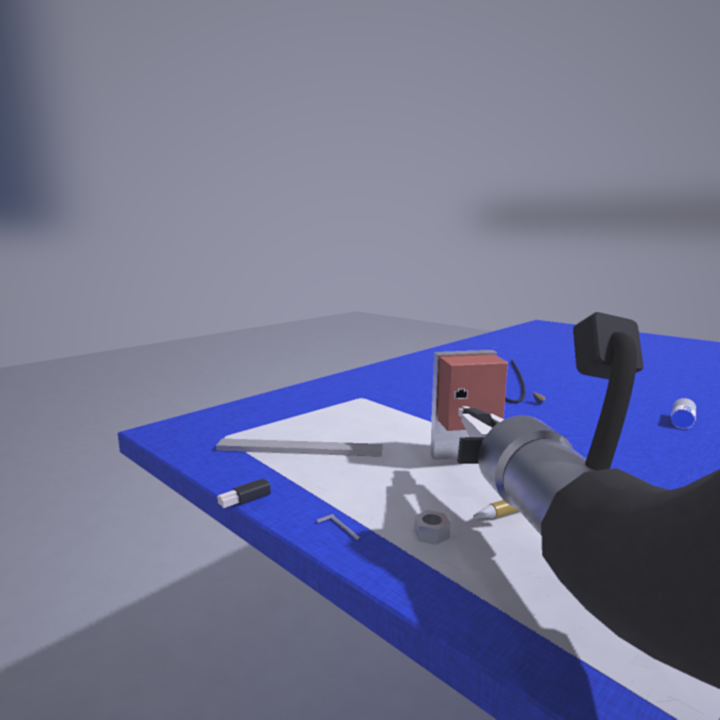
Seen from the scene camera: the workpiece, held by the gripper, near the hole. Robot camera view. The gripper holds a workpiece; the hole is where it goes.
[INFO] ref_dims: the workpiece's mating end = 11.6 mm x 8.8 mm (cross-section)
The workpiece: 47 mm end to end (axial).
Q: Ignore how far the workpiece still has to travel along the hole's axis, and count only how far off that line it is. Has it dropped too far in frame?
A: Yes
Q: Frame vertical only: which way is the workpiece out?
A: Toward the bottom
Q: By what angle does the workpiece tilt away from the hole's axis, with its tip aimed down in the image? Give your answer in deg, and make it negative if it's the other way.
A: 10
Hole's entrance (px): [461, 394]
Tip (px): [463, 411]
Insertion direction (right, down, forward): [-0.16, -0.24, 0.96]
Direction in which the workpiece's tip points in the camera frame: [-0.17, -0.07, 0.98]
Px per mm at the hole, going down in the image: 1.0
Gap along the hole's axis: 11.3 mm
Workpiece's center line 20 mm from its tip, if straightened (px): [471, 419]
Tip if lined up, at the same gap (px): [465, 398]
